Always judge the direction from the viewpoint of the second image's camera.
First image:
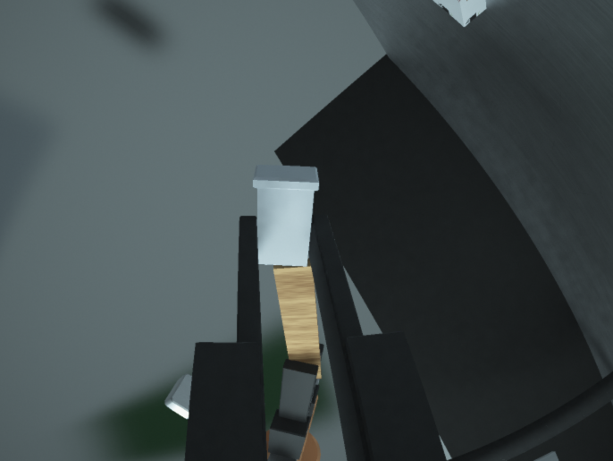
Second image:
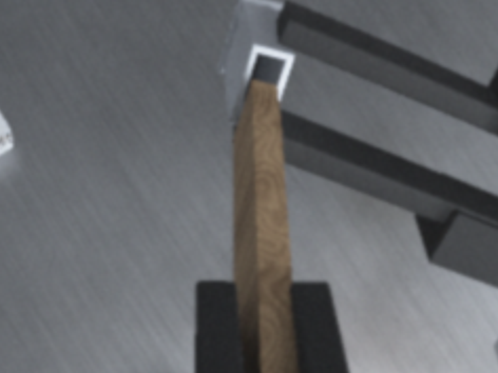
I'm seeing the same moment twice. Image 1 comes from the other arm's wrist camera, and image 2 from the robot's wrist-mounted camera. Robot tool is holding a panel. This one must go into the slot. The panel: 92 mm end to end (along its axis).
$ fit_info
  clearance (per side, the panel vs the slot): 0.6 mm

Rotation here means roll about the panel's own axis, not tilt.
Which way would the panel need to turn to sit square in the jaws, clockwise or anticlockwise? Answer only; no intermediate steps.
anticlockwise
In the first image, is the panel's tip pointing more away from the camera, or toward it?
toward
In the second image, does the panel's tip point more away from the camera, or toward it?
away
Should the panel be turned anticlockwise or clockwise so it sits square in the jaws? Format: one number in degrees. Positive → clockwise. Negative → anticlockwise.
-12
